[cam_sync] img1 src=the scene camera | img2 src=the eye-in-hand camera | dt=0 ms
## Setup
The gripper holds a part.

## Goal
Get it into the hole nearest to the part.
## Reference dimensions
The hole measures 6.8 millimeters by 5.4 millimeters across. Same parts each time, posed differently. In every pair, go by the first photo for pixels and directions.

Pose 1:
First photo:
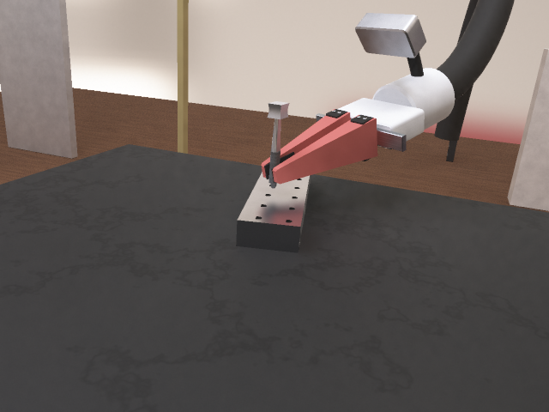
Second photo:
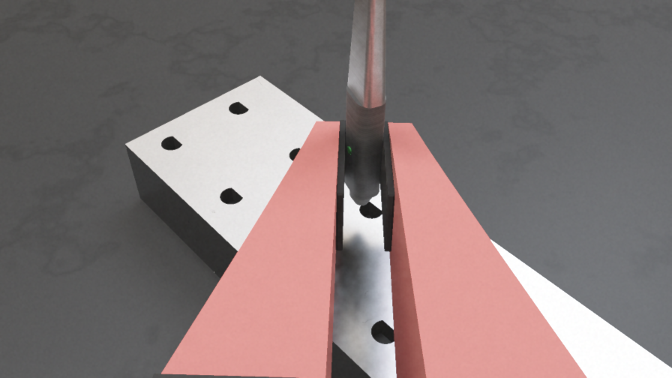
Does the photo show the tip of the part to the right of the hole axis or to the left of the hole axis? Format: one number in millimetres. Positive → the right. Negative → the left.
5

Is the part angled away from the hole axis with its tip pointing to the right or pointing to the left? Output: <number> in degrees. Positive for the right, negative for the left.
0

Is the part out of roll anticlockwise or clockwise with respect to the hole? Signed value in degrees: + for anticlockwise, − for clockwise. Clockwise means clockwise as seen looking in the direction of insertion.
-19

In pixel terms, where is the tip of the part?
[273, 187]

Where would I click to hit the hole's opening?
[267, 194]

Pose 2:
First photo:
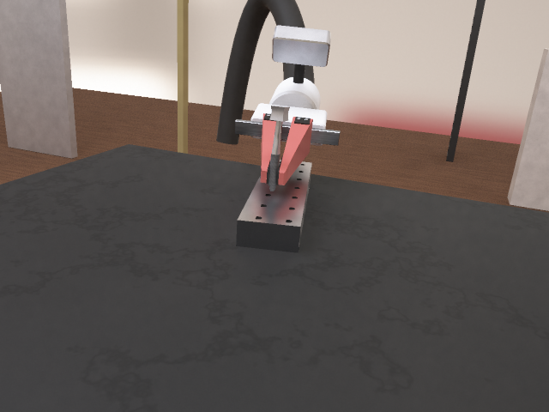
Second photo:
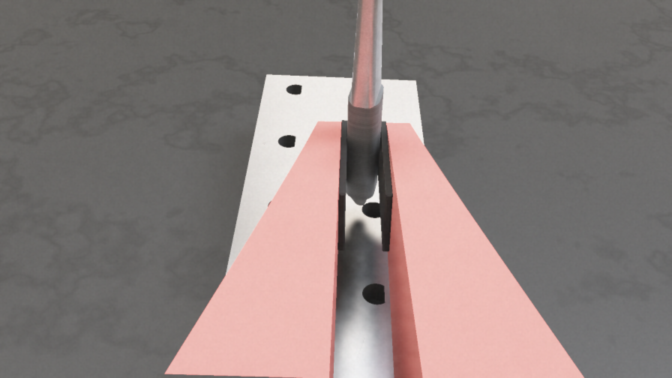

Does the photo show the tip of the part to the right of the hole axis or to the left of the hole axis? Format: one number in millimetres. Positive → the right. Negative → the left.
4

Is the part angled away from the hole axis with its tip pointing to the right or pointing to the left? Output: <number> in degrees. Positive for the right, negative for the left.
-2

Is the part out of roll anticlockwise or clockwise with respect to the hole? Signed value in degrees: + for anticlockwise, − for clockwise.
-12

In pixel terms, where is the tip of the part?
[271, 191]

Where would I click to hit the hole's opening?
[267, 194]

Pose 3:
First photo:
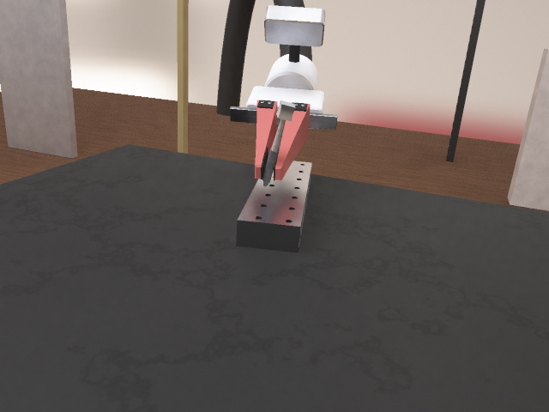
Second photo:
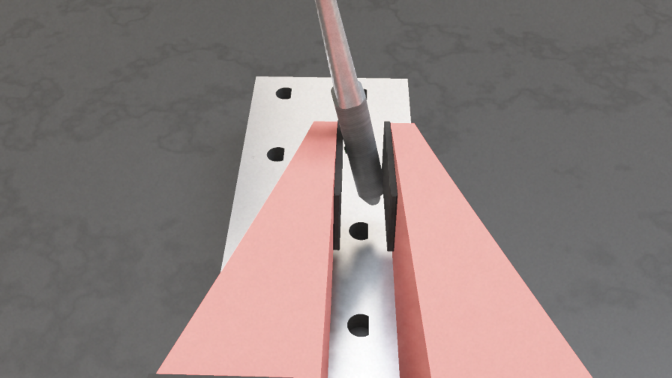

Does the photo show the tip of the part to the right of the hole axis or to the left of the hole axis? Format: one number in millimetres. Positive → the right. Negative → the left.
-3

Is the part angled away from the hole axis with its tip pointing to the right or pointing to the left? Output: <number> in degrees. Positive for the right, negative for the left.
-12

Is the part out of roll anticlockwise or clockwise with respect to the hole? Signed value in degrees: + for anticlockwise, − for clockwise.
11

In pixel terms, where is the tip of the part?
[264, 185]

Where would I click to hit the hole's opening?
[267, 194]

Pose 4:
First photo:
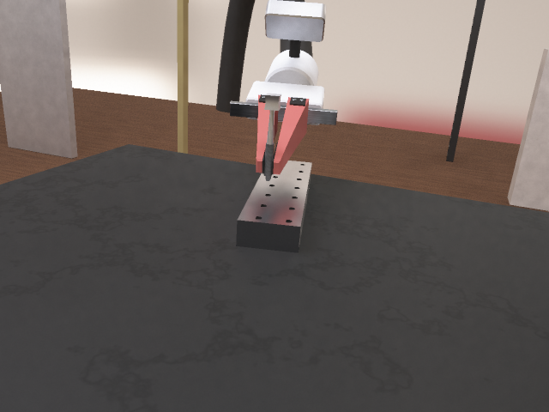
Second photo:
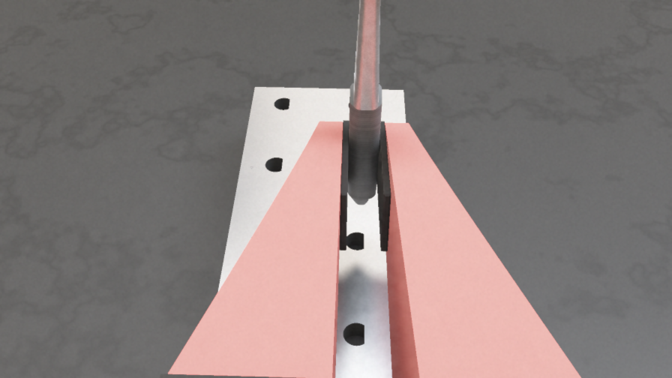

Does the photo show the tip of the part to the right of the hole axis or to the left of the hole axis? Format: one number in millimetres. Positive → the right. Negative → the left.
-1

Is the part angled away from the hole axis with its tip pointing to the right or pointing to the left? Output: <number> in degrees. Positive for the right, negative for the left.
0

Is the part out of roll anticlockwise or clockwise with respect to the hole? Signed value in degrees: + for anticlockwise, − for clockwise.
0

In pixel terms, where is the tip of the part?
[267, 180]

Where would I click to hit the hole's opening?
[267, 194]

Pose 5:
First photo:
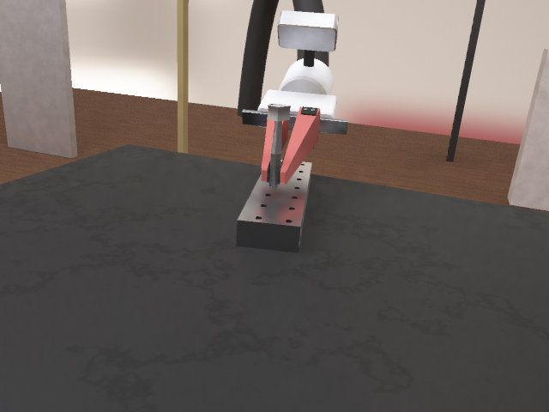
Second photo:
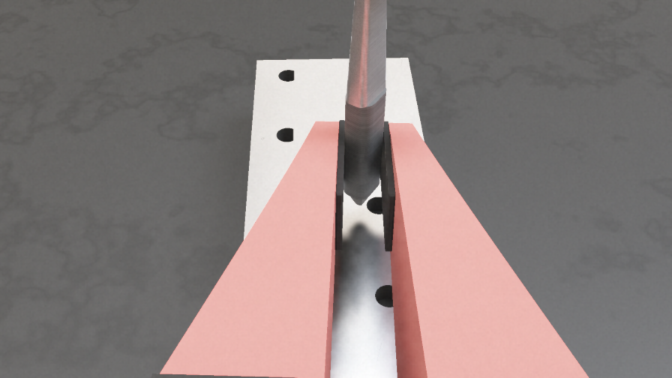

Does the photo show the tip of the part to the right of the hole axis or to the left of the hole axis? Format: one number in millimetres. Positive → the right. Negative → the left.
6

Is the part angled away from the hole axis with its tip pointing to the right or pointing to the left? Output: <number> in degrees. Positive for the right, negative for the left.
0

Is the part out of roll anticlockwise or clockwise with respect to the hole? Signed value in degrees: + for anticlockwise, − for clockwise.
-35

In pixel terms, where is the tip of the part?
[273, 189]

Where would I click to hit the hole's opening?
[267, 194]

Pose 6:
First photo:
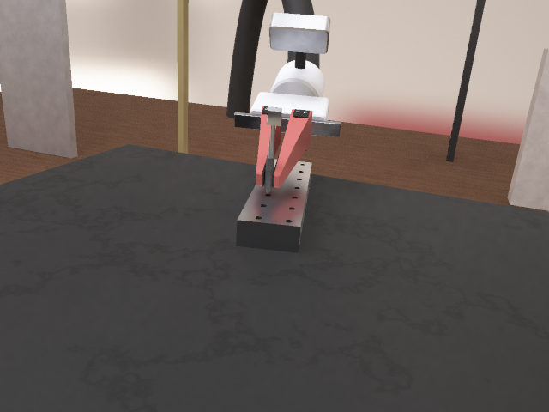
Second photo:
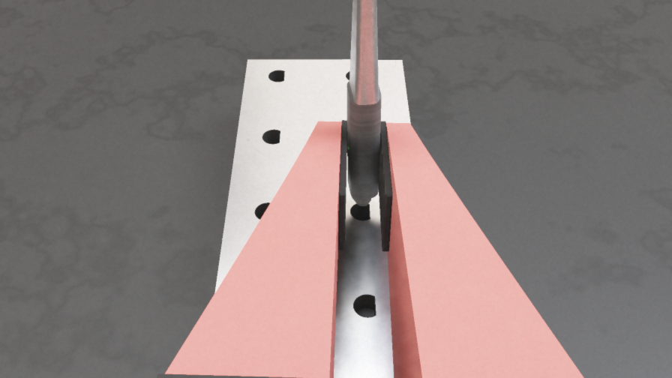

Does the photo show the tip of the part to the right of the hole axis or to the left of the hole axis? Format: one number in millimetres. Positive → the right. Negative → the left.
0

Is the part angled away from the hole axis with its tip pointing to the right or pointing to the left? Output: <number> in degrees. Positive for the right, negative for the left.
-1

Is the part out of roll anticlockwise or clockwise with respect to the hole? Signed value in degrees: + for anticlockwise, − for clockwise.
7

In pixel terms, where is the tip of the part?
[267, 192]

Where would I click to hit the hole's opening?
[267, 194]
